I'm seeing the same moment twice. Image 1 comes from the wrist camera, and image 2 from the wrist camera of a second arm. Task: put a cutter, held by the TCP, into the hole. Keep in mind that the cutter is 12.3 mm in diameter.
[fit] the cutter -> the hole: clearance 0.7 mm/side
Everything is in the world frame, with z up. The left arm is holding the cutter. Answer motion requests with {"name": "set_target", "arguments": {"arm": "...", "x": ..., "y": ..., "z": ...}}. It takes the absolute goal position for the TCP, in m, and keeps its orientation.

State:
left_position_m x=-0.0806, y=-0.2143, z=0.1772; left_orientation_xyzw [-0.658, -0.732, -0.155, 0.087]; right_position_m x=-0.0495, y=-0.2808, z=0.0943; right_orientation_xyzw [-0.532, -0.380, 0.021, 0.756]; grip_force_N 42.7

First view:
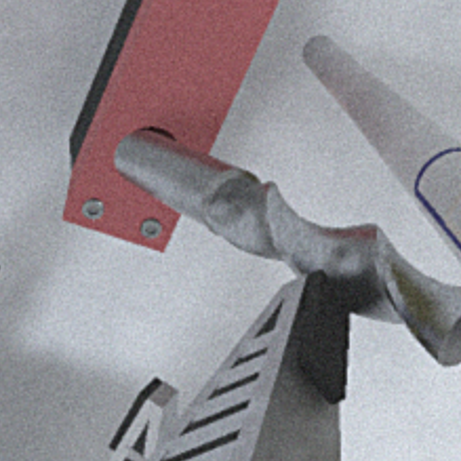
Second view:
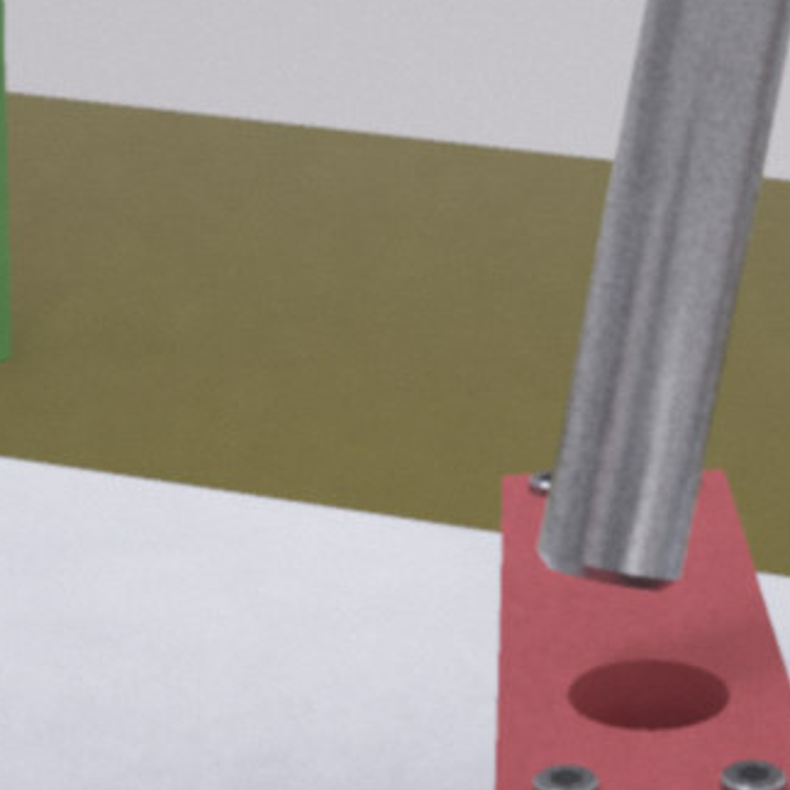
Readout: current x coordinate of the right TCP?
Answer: -0.0495 m
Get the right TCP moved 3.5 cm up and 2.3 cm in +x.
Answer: {"name": "set_target", "arguments": {"arm": "right", "x": -0.0265, "y": -0.2808, "z": 0.1293}}
